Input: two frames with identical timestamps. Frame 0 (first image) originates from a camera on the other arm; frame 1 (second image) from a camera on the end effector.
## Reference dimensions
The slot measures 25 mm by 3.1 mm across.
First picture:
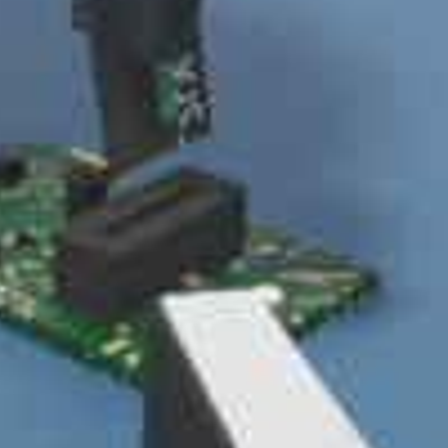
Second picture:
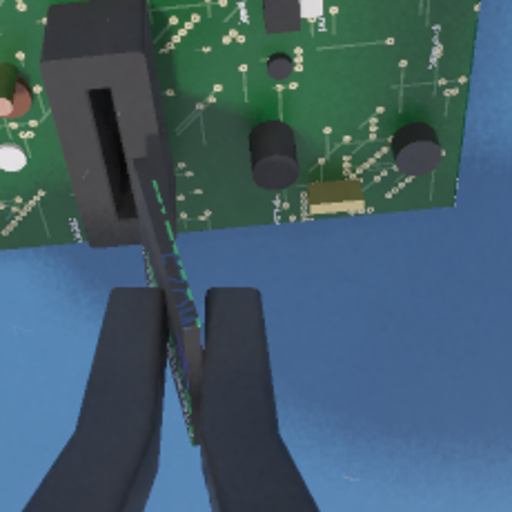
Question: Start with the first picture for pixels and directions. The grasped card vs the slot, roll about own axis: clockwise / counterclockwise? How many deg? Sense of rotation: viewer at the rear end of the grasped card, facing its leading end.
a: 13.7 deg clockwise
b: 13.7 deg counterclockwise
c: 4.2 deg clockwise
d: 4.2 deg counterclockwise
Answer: c
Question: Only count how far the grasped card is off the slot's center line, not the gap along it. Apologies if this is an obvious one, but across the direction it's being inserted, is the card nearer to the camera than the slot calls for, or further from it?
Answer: further
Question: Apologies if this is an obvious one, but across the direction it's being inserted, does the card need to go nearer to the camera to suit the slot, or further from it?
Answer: nearer
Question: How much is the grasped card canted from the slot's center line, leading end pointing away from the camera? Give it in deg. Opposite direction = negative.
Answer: -6.7
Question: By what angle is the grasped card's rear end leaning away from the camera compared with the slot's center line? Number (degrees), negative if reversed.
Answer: 6.7
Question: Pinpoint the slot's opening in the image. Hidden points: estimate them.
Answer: x=151, y=208
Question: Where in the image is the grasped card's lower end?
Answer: x=160, y=154
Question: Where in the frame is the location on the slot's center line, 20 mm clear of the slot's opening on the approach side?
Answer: x=156, y=99
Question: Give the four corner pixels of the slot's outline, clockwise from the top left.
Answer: x=95, y=230, x=190, y=183, x=205, y=188, x=110, y=236
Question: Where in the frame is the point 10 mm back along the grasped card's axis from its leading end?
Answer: x=152, y=98
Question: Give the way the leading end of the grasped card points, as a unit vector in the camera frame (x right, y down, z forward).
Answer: [0.17, 0.91, 0.38]
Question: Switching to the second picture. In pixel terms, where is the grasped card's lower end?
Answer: x=146, y=220
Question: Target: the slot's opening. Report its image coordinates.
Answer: x=114, y=159
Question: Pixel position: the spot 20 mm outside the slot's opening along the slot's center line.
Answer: x=109, y=259
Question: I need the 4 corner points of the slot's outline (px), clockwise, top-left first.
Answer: x=87, y=91, x=109, y=89, x=138, y=219, x=118, y=221
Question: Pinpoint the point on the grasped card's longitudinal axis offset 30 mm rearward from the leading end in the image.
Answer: x=192, y=378
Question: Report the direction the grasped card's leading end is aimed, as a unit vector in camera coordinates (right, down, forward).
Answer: [-0.25, -0.69, 0.68]
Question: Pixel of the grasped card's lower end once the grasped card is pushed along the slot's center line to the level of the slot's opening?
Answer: x=146, y=189
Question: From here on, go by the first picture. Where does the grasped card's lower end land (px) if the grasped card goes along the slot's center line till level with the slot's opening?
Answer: x=158, y=190
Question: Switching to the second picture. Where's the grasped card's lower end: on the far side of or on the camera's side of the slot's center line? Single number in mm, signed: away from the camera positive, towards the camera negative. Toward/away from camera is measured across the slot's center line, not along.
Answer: 5.7
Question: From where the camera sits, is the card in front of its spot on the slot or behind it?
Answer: behind
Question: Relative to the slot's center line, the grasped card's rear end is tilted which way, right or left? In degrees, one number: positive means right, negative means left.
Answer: 11.3
